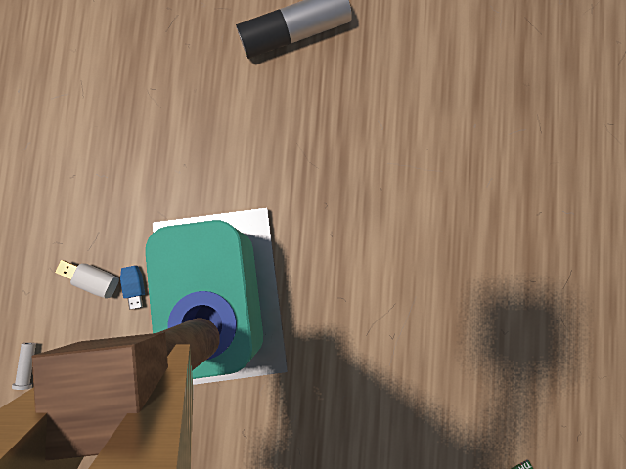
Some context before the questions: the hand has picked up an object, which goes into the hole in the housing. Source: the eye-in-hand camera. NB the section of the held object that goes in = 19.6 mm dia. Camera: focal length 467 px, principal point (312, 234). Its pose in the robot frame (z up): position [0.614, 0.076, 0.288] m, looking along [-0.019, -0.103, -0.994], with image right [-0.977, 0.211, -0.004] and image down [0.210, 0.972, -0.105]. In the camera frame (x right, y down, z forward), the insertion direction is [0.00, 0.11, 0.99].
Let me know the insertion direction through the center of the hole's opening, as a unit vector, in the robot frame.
[0.00, 0.00, -1.00]
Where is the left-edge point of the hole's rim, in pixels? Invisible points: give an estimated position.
(181, 325)
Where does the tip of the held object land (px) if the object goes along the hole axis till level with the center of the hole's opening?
(201, 337)
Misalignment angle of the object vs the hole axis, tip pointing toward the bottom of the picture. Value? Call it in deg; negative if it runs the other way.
-1.5
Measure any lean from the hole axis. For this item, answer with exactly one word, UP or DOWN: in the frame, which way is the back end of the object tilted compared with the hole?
DOWN
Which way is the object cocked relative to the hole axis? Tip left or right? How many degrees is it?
right, 0.6°
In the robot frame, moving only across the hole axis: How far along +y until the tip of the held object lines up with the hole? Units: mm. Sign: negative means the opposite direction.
-5.7
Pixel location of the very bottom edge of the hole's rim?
(201, 346)
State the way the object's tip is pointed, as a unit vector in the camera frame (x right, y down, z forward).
[0.01, 0.08, 1.00]
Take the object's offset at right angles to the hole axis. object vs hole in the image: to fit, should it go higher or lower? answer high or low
high
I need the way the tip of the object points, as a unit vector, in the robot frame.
[-0.02, -0.02, -1.00]
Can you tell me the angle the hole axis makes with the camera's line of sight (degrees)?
14.3°
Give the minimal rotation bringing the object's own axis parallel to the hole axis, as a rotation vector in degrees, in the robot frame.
[1, -1, 0]
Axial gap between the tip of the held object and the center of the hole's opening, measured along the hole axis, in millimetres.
Unclear when looking along the axis: roughly 0 to 18 mm. A look from the side would help.
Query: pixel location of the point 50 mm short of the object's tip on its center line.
(164, 358)
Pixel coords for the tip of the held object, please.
(199, 338)
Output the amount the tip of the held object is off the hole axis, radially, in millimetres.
5.9 mm
